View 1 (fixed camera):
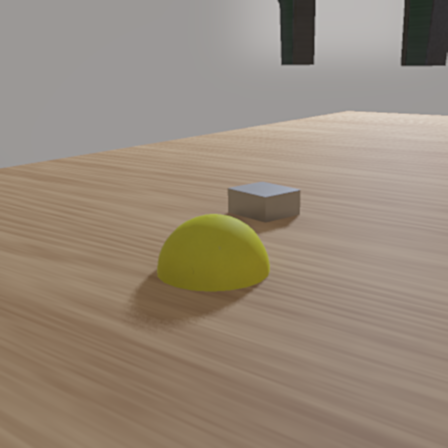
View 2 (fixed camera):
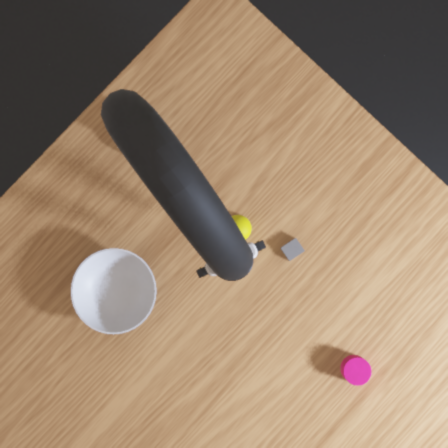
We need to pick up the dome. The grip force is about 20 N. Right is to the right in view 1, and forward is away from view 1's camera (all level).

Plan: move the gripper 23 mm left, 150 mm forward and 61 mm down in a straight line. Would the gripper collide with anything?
No
